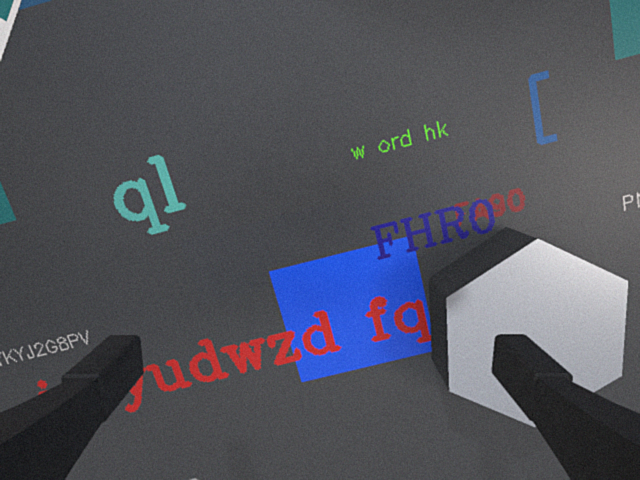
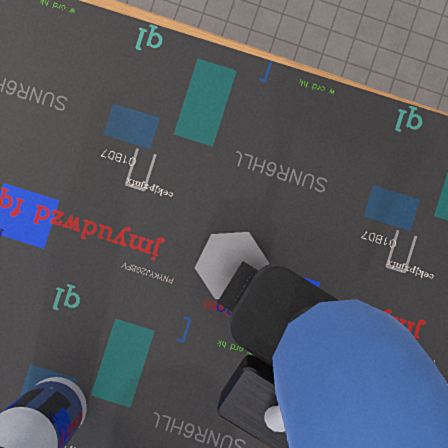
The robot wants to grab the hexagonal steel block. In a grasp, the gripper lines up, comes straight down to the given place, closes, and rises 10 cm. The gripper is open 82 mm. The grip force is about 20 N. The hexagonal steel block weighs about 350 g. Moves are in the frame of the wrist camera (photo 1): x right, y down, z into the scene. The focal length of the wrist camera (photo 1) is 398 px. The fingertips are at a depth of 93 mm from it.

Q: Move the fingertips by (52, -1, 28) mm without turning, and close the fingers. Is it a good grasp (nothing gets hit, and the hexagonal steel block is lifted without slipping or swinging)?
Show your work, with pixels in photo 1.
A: Open fingertips: (355, 325) and (623, 325)
Their height above the table: 14 mm
Way in: clear.
The fingers overlap it by 5 mm from their tips.
Width at the pads: 52 mm
Once gripped, the pads press on it head-on.
Weight: about 350 g
Center of mass: (520, 324), 2 mm horizontally from the middle of where it's gripped
The pads can hold that.
Answer: Yes
